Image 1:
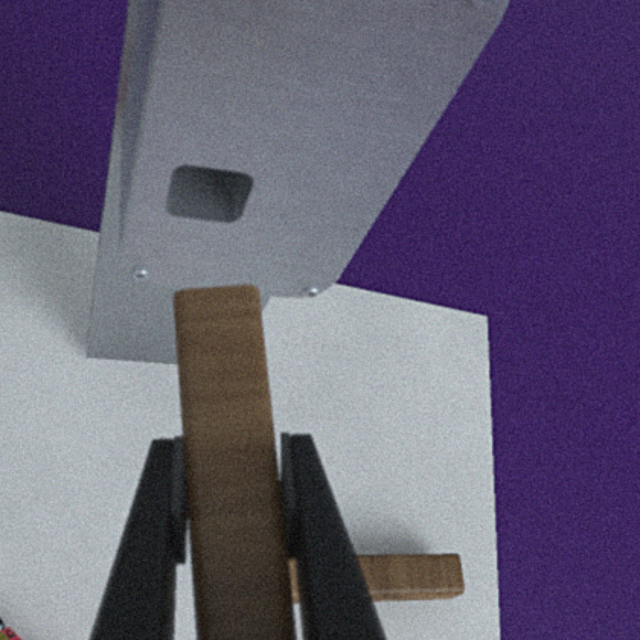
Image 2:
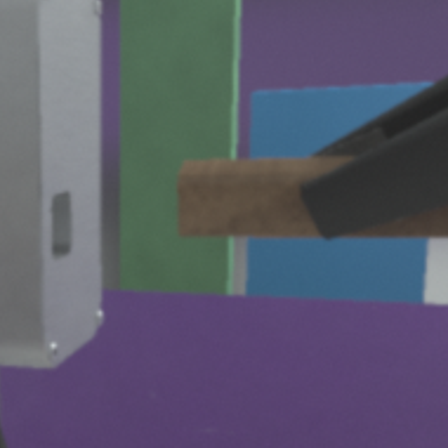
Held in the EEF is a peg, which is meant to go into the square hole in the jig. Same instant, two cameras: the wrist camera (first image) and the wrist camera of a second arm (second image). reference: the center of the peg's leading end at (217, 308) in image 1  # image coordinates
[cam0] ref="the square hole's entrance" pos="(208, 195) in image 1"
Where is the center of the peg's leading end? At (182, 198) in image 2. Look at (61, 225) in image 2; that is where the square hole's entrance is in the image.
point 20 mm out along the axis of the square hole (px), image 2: (138, 226)
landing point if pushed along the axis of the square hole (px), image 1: (213, 173)

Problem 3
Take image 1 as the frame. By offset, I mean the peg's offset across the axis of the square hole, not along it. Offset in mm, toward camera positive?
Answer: 7 mm

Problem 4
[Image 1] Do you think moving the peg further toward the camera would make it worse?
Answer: Yes

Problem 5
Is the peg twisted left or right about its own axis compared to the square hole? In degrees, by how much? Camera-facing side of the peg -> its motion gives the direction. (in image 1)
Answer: left, 14 degrees

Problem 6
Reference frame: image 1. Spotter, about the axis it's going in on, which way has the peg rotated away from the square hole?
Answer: Counterclockwise
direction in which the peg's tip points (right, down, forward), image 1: [-0.10, -0.94, 0.32]

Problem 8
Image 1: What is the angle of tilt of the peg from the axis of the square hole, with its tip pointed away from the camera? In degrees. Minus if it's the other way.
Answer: -1
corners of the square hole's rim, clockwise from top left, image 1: (174, 162), (257, 174), (238, 224), (162, 215)

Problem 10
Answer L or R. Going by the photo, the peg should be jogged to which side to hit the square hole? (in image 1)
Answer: L
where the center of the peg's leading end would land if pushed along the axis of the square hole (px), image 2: (61, 198)
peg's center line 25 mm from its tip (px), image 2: (291, 197)

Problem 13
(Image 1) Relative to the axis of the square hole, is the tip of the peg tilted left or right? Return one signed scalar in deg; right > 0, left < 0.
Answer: -3
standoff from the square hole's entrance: 31 mm
